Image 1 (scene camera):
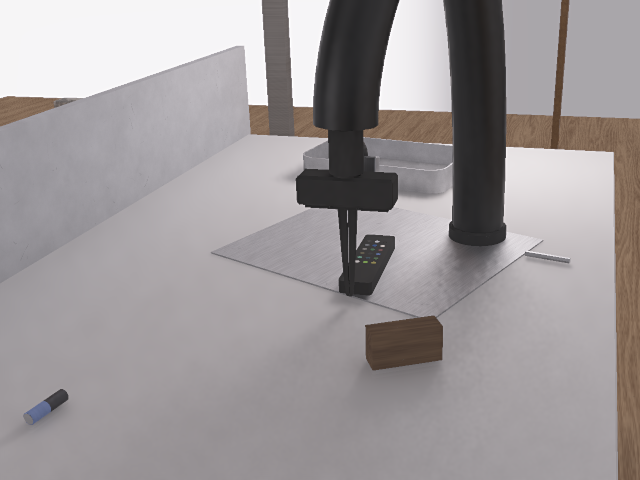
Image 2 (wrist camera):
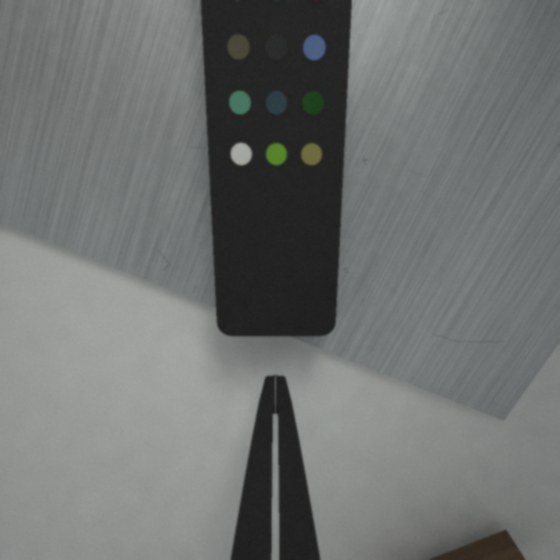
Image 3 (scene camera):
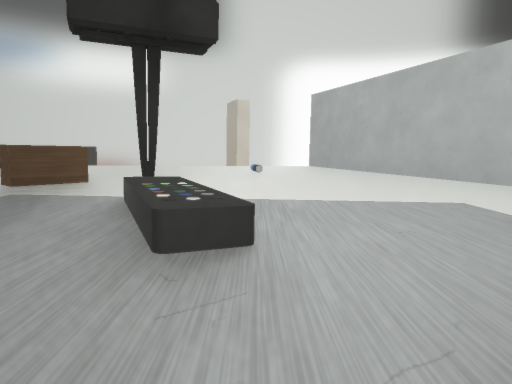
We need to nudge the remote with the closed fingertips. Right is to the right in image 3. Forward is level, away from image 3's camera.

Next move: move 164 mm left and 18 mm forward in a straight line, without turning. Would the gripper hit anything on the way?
No
